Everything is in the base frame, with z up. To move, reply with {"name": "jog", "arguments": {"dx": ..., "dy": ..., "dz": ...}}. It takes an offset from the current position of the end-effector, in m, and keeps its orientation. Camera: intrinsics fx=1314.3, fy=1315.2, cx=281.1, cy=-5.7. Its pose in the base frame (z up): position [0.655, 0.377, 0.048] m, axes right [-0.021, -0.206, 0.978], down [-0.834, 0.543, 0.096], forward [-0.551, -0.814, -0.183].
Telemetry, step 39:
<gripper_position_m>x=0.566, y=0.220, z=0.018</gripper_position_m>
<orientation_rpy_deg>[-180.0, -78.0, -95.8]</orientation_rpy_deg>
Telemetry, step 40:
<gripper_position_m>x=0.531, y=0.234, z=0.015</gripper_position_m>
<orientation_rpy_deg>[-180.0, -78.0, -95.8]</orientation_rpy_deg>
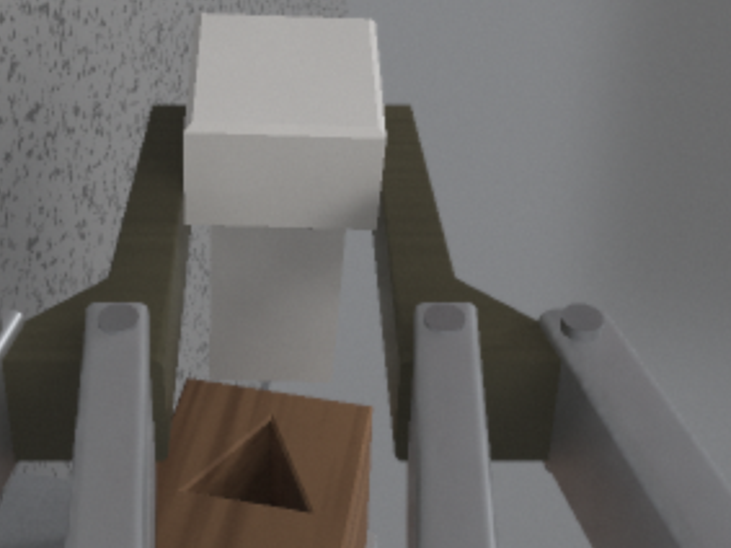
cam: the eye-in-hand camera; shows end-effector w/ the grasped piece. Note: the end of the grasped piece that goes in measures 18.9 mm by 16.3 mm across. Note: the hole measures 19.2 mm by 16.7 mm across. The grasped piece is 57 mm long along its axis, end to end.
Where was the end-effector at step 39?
x=0.566, y=0.220, z=0.018
